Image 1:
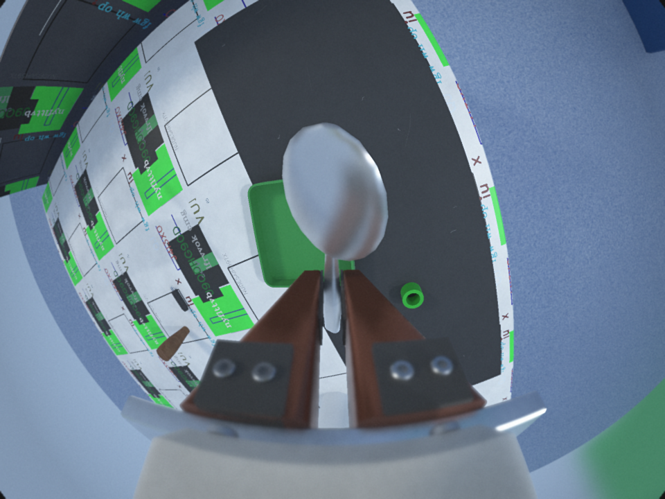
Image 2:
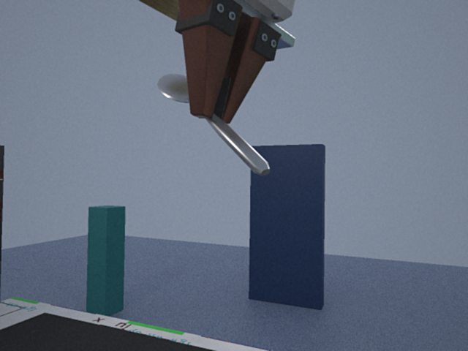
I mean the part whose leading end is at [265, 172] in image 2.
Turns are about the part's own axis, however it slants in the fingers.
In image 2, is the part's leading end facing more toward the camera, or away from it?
Toward
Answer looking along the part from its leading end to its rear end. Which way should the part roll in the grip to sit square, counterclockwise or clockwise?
Clockwise
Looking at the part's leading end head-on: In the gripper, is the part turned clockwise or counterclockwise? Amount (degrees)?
Counterclockwise, 31°
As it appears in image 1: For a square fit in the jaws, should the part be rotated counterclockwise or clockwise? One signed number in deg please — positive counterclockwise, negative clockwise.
31
